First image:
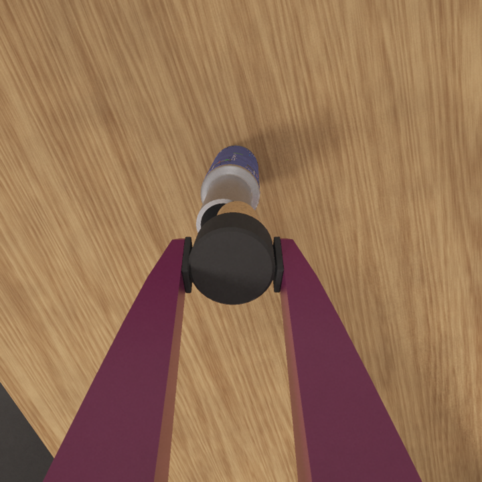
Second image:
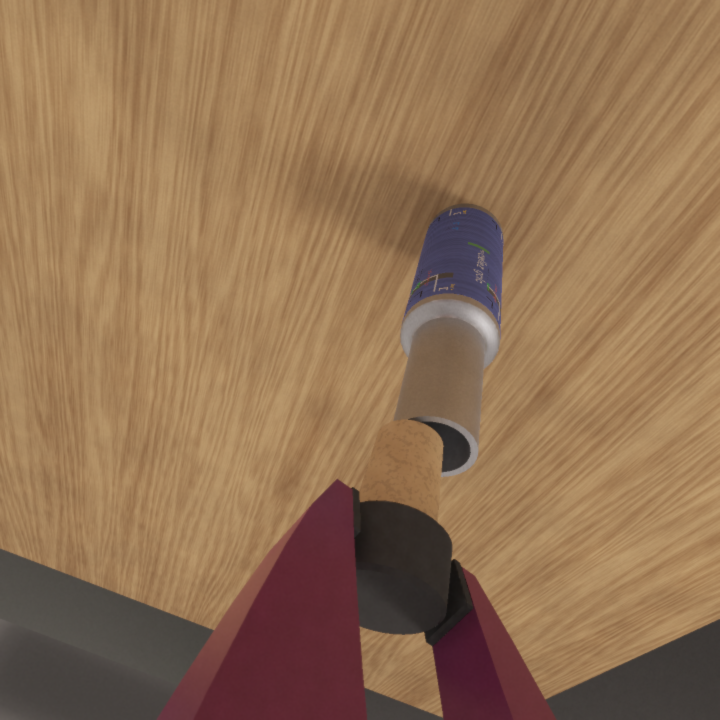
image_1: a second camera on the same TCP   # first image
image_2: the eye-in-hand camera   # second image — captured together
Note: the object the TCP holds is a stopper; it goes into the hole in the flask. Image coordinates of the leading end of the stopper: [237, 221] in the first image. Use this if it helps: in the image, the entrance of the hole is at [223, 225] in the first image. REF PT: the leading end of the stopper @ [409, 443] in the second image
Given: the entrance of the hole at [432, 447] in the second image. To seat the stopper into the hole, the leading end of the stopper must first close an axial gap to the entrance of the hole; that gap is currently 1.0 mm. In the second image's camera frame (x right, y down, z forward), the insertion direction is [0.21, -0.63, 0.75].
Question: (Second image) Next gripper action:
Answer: Shift the stopper 6.2 mm right and 1.2 mm to the far side. Then push it straight in.
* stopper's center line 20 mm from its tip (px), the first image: [234, 239]
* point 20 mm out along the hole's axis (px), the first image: [219, 244]
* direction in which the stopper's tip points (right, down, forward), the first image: [0.03, -0.39, 0.92]
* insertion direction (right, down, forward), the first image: [0.03, -0.39, 0.92]
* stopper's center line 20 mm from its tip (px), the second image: [397, 506]
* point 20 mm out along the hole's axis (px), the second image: [423, 511]
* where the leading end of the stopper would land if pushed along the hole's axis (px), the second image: [410, 440]
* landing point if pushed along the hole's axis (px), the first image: [237, 220]
